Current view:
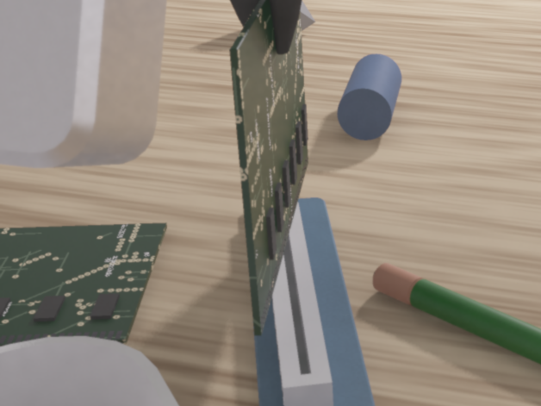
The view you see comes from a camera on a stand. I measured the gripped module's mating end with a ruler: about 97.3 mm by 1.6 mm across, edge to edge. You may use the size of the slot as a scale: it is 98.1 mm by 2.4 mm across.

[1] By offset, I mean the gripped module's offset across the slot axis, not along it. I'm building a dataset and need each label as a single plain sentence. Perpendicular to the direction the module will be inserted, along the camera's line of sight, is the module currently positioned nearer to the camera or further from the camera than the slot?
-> It is positioned further from the camera.

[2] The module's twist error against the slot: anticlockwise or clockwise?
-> The twist error is clockwise.

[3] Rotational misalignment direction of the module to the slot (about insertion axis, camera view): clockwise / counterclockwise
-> clockwise
